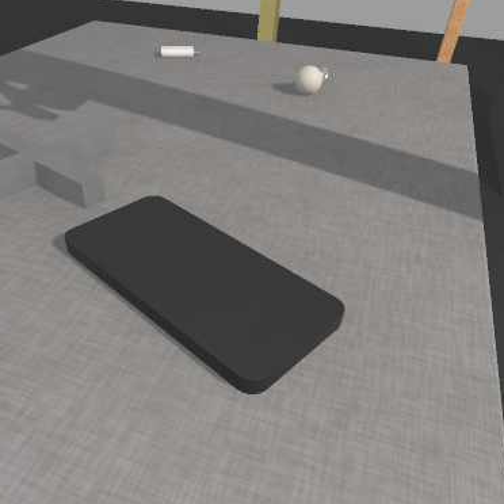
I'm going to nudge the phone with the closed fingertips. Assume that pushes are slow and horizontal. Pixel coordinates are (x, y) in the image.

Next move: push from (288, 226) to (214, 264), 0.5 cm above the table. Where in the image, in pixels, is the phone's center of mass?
(193, 274)

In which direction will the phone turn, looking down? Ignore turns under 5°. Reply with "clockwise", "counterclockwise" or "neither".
neither
